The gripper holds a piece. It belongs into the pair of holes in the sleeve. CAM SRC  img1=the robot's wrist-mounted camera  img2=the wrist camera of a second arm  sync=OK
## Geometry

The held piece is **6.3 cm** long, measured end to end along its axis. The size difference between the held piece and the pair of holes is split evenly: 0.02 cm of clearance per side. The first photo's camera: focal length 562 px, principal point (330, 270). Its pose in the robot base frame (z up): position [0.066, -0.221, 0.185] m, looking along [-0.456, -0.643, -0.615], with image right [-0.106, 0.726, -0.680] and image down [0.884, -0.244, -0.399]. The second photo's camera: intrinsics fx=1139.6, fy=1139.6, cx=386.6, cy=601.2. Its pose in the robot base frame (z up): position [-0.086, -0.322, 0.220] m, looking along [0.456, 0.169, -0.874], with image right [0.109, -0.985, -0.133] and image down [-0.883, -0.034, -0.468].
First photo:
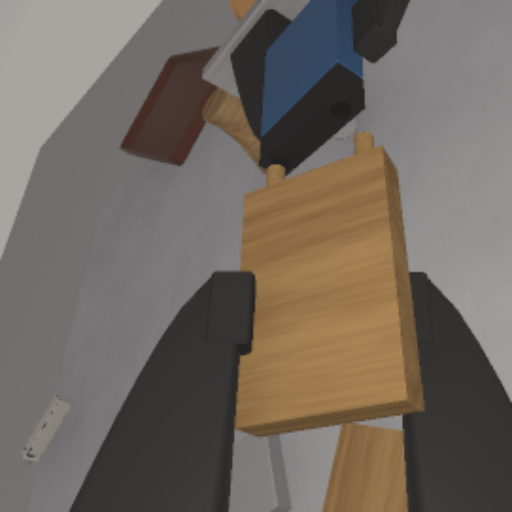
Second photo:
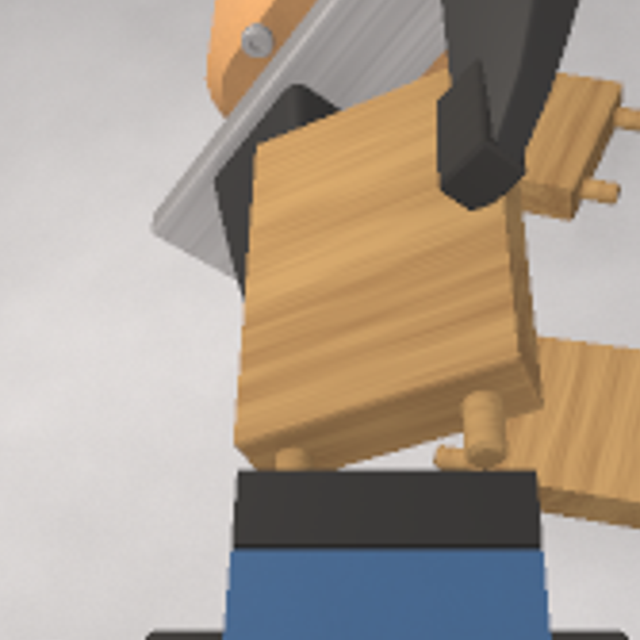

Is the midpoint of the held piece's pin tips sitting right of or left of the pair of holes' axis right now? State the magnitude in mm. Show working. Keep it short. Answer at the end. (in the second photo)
Tip at (386, 486), pair of holes at (387, 492)
Gap along the axis ≈ 2.9 mm
Pushed straight in, it lands at (386, 508)
Its miss has a component of 0.4 px left
Scale that way ≈ 9.38 px/mm
Offset = 0.4 / 9.38 = 0.0 mm
So: 0.0 mm
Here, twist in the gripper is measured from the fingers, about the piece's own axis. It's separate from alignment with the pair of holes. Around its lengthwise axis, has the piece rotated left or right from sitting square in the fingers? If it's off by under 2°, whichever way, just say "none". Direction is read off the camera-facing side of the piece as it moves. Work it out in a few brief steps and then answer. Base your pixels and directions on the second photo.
Across its tip, its midline runs from (275, 517) to (506, 453)
Square in the fingers, that would run from (313, 543) to (470, 420)
So it's rolled about 28° right
So: Right
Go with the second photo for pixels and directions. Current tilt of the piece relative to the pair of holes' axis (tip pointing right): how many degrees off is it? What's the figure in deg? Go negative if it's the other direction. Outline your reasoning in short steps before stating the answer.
Tip at (386, 486)
50 mm back along its center line: (382, 185)
If it were straight, that would be at (386, 181)
The difference has a component of 3.8 px left
At about 7.59 px/mm, that's 3.8 / 7.59 = 0.5 mm
Its back end leans asin(0.5 / 50) = 1° that way, so its tip points right
So: 1
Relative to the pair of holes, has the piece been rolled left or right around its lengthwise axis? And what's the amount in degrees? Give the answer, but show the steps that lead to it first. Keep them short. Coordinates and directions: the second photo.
Across its tip, its midline runs from (275, 517) to (506, 453)
Matched to the pair of holes, that would run from (260, 487) to (512, 485)
So it's rolled about 24° left
So: Left, 24°
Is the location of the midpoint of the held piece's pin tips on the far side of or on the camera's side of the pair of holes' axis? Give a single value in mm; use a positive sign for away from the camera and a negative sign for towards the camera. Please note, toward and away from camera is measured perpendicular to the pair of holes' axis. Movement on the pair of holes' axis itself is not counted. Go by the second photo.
2.8
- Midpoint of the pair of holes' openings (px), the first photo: (308, 138)
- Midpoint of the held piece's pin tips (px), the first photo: (318, 153)
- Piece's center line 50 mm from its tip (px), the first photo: (323, 354)
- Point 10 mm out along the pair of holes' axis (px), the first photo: (308, 172)
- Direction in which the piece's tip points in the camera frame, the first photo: [-0.03, -0.87, 0.49]
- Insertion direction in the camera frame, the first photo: [-0.01, -0.87, 0.50]
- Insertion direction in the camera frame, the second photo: [0.00, 0.86, -0.52]
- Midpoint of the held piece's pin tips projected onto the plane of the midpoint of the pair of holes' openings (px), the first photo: (318, 143)
